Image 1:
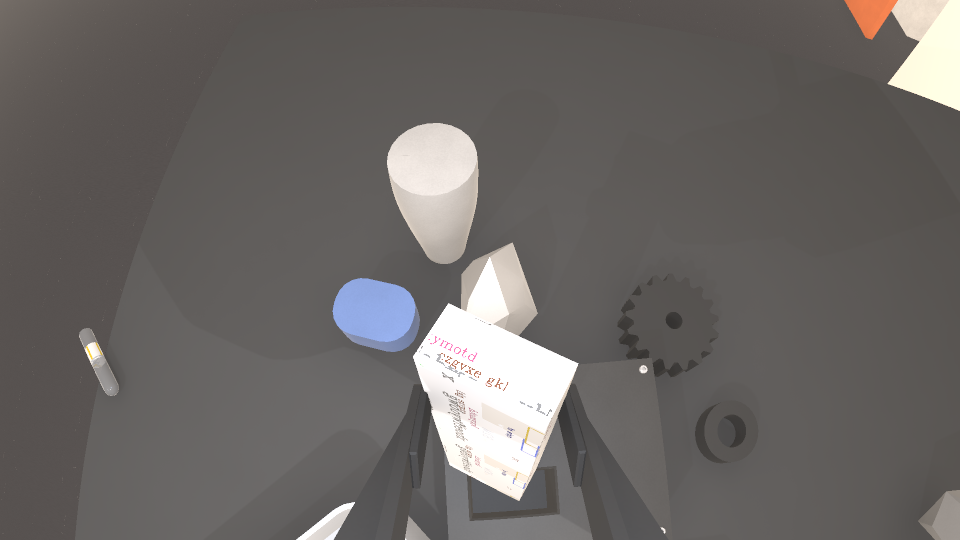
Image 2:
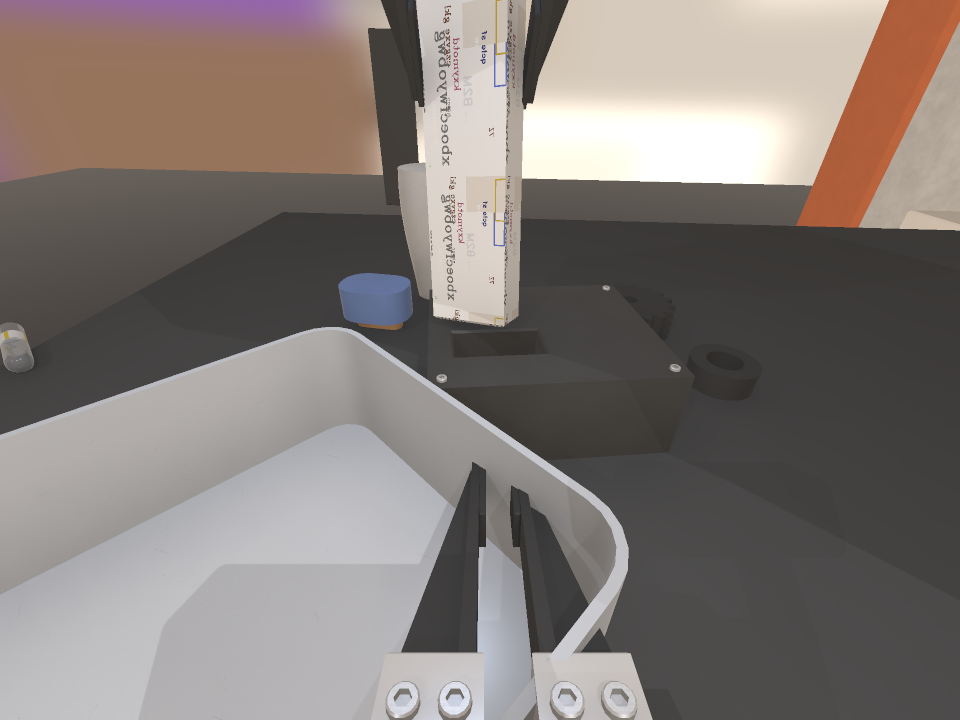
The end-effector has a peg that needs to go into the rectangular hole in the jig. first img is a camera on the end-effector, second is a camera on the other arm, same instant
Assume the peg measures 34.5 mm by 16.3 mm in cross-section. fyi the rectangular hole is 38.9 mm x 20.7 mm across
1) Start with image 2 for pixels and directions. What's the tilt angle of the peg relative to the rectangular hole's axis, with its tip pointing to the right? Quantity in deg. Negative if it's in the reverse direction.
1
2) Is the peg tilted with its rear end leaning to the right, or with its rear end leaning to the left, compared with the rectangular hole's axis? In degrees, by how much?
1° left
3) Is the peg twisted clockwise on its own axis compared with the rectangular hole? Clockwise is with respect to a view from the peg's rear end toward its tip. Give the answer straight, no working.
yes
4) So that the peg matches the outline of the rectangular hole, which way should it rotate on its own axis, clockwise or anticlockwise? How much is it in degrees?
32° anticlockwise
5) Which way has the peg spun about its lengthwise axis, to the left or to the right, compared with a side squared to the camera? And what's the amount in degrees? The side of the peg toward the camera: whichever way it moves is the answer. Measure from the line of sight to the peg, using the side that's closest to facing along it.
27° left
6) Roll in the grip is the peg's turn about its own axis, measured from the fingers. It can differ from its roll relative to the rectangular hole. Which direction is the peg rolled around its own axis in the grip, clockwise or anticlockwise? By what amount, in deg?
29° clockwise
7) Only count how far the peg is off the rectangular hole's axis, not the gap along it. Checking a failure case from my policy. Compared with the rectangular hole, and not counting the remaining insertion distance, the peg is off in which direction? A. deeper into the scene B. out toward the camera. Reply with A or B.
A
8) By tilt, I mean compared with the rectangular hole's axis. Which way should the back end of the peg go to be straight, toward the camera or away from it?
Toward the camera, by 11°.
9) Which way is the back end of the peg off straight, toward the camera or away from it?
Away from the camera, by 11°.
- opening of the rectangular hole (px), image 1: (513, 493)
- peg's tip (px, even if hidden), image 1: (492, 468)
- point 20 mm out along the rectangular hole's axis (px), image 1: (516, 495)
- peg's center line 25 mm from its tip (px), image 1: (493, 455)
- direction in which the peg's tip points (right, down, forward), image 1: [0.02, 0.56, 0.83]
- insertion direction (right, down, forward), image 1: [0.00, 0.40, 0.92]
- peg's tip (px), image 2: (476, 318)
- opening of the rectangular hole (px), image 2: (498, 341)
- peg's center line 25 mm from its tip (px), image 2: (475, 262)
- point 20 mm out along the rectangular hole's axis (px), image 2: (499, 299)
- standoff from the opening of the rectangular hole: 5.3 mm
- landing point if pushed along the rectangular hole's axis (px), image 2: (475, 328)
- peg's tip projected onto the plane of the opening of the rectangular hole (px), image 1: (492, 468)
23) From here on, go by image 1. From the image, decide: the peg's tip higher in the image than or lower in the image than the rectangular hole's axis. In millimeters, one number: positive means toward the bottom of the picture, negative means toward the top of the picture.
-12.0
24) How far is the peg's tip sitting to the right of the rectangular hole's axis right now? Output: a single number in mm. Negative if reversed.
-9.3
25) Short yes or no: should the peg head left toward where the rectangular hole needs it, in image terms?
No
